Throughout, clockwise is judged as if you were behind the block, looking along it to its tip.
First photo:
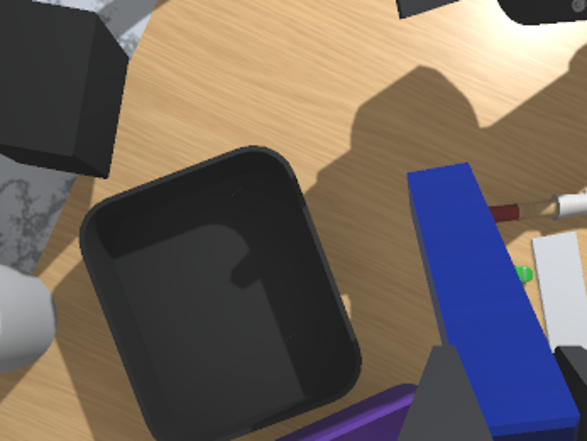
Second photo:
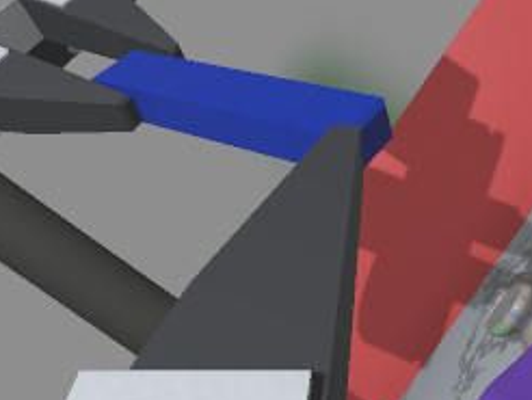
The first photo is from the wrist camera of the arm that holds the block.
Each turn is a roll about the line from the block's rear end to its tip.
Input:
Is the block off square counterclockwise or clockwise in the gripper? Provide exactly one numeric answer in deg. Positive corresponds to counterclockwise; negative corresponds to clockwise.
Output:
11
